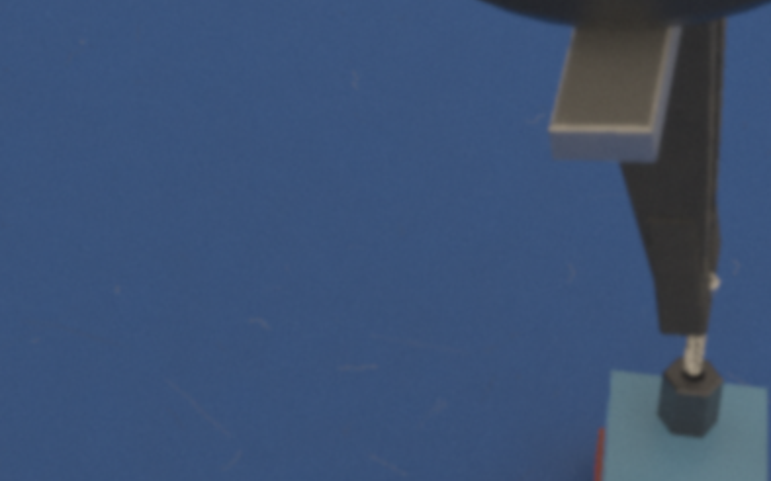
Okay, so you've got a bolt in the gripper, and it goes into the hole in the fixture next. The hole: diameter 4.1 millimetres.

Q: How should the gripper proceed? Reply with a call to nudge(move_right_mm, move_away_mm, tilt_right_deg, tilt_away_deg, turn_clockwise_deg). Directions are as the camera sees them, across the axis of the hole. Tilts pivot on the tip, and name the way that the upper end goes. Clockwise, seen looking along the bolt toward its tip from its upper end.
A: nudge(0.3, 0.0, 0, 0, 0)
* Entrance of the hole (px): x=693, y=374
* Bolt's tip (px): x=692, y=368
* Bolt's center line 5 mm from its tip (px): x=695, y=346
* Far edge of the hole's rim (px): x=694, y=366
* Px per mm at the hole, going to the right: 6.1
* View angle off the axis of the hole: 47°
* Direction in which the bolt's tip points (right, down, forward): [0.02, 0.82, 0.58]
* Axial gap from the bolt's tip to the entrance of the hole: 0.001 m
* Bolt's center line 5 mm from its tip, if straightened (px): x=695, y=346
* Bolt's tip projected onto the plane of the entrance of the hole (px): x=691, y=374
